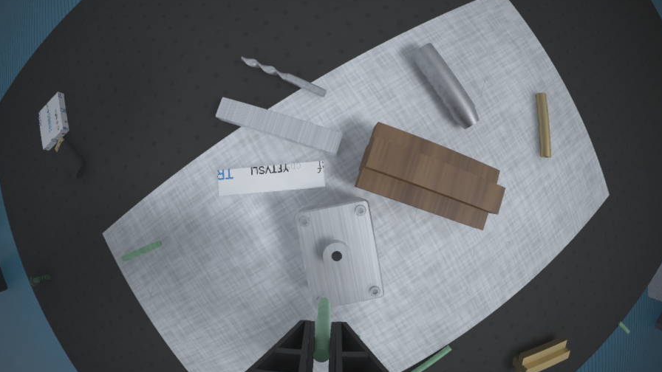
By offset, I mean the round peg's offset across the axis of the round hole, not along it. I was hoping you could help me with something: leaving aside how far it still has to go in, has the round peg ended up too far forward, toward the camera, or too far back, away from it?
back
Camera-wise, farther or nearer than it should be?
Farther
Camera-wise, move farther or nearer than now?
Nearer
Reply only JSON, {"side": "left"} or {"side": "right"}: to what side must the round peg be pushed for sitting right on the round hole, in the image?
{"side": "right"}
